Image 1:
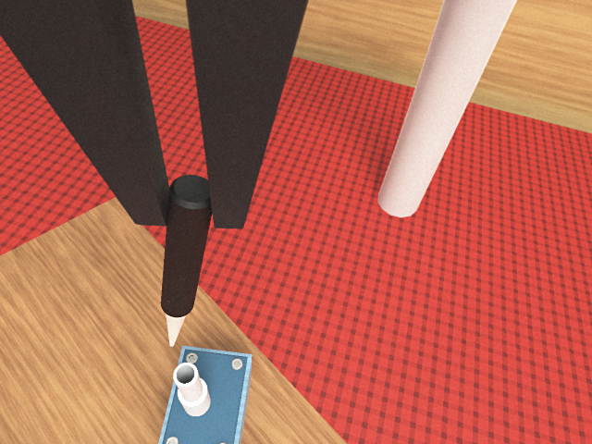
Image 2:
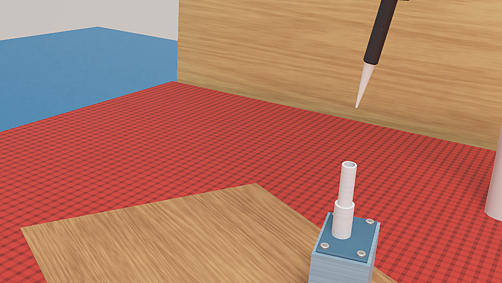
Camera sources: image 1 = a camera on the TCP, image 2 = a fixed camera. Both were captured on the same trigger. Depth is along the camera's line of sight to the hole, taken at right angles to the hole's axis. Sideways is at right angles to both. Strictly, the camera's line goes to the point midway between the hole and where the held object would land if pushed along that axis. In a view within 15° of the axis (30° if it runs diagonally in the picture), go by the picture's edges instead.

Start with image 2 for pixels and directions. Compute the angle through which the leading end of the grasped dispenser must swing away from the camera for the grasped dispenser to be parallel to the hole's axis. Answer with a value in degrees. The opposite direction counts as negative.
5
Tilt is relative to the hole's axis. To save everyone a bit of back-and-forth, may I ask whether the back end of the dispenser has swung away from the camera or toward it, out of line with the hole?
Away
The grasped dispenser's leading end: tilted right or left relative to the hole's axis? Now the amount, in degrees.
Left, 10°
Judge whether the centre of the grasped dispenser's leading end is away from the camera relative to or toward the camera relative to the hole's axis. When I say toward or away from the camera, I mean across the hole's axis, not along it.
Toward
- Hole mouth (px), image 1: (185, 374)
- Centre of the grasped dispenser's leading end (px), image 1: (171, 344)
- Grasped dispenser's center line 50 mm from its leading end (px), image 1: (181, 274)
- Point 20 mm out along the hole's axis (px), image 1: (180, 361)
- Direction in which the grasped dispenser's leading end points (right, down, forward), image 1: [-0.27, 0.61, 0.75]
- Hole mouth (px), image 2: (349, 164)
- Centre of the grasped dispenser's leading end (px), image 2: (356, 107)
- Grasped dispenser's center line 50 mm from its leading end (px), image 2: (378, 36)
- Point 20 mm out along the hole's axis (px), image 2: (352, 139)
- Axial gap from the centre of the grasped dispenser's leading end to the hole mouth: 44.3 mm
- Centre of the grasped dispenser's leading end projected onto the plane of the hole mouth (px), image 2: (349, 164)
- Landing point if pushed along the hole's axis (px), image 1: (185, 376)
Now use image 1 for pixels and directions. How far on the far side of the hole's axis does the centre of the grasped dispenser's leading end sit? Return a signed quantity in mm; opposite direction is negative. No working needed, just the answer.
-0.7
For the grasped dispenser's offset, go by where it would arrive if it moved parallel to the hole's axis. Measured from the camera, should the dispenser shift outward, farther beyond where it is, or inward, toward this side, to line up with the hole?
Outward
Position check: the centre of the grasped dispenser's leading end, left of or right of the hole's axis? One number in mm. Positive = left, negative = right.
0.4
